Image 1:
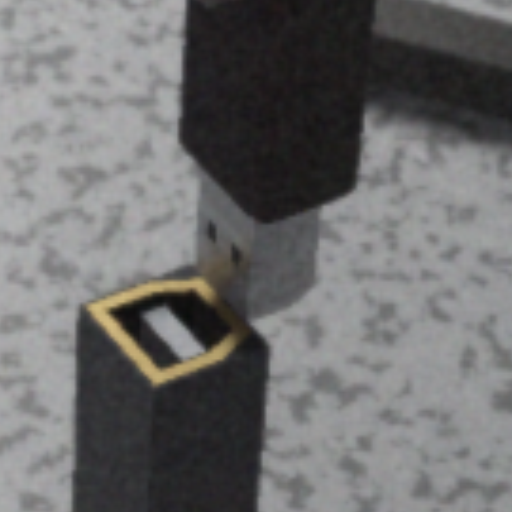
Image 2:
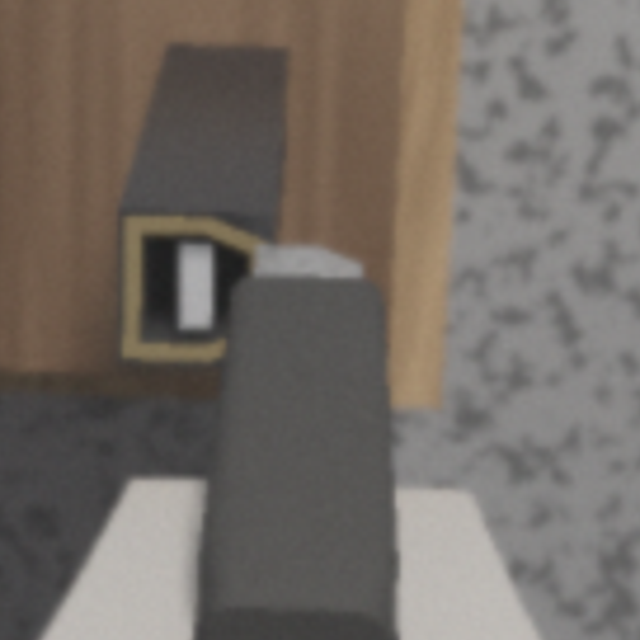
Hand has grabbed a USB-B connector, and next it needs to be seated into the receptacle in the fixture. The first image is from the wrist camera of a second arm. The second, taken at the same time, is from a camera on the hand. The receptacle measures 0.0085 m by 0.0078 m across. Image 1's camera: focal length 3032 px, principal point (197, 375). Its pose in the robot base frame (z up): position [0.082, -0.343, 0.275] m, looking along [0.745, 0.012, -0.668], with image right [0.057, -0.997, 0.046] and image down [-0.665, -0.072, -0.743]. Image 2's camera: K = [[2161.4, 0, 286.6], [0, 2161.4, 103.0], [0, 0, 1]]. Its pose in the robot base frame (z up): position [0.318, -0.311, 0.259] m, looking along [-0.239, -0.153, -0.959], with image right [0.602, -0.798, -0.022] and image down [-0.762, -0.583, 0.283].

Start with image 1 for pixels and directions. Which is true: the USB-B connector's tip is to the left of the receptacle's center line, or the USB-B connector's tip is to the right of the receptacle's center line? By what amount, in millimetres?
Right, 6.6 mm
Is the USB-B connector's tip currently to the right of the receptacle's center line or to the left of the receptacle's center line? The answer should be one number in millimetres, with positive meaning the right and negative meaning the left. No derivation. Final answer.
6.6
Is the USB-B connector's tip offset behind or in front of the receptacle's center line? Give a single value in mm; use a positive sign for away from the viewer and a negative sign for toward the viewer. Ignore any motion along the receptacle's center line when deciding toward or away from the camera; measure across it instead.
4.6
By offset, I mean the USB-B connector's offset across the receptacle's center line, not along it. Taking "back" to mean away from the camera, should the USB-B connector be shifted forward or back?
forward
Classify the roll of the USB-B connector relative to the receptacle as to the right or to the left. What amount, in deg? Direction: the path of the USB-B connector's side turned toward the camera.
0.0°
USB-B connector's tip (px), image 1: (257, 283)
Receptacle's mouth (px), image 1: (173, 325)
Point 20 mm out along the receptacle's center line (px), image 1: (184, 127)
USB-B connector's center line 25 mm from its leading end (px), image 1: (277, 32)
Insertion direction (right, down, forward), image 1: [-0.05, 0.74, 0.67]
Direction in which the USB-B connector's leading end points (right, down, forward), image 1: [-0.05, 0.74, 0.67]
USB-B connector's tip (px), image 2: (307, 299)
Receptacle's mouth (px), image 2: (195, 290)
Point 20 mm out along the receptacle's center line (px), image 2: (175, 407)
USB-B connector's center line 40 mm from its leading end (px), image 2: (298, 578)
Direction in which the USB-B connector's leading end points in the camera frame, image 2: [0.02, -0.28, 0.96]
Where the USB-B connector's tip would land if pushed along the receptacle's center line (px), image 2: (308, 293)
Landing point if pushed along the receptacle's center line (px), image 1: (257, 293)
